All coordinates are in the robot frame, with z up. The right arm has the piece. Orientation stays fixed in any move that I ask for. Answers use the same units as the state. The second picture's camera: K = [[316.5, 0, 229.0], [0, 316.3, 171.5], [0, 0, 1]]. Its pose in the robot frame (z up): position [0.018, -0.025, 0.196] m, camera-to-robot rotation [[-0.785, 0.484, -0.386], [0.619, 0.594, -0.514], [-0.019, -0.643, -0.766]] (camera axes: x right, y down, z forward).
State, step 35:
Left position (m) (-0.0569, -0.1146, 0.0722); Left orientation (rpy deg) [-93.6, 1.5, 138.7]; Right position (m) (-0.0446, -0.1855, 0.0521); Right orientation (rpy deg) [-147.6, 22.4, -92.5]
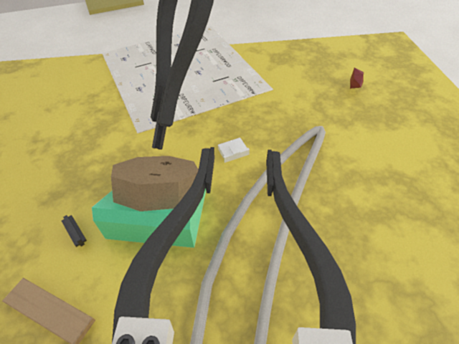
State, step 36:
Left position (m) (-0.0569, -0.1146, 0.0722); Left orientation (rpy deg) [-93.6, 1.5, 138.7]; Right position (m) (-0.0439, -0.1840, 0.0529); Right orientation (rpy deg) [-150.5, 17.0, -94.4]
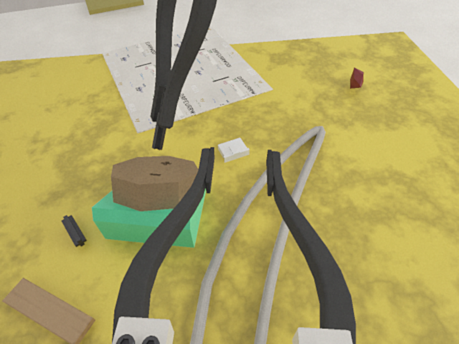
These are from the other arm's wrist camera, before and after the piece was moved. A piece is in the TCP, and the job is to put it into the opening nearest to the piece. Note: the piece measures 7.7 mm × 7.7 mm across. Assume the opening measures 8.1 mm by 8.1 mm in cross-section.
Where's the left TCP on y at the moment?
-0.1146 m
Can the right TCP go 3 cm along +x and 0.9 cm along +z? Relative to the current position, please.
(0.0300, 0.0000, 0.0090)
